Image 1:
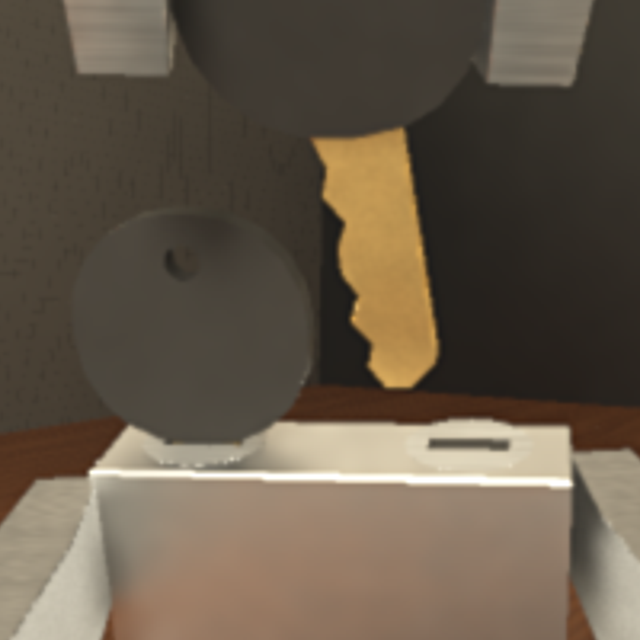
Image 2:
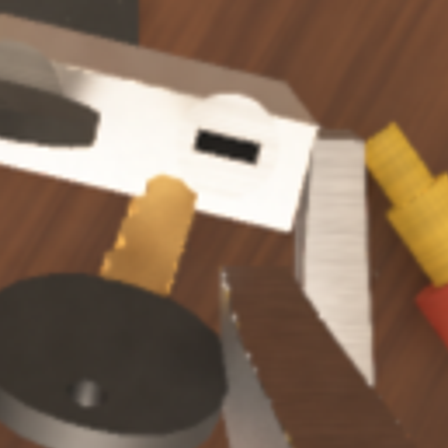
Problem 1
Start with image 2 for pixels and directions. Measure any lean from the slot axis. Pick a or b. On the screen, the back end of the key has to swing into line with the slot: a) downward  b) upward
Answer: b

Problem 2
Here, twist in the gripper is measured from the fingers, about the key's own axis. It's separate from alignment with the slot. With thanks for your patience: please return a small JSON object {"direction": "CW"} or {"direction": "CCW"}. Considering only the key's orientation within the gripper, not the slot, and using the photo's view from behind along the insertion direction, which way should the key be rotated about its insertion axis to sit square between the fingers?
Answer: {"direction": "CCW"}

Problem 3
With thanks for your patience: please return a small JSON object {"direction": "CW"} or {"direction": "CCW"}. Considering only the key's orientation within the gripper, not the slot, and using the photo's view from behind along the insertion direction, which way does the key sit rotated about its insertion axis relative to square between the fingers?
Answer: {"direction": "CW"}

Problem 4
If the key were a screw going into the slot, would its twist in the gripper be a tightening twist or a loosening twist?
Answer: It would be a tightening twist of 13 degrees.

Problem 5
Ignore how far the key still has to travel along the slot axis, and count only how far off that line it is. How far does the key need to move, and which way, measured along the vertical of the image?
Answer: 3.5 mm toward the top

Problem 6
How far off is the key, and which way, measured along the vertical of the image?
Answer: 3.5 mm toward the bottom

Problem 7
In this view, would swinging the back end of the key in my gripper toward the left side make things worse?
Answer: Yes

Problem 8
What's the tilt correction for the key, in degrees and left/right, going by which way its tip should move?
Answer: 9° left

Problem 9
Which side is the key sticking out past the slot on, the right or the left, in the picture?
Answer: left

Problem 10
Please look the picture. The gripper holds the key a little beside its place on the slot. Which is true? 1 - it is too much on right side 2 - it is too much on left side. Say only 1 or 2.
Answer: 2

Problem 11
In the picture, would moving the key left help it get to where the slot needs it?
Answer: No
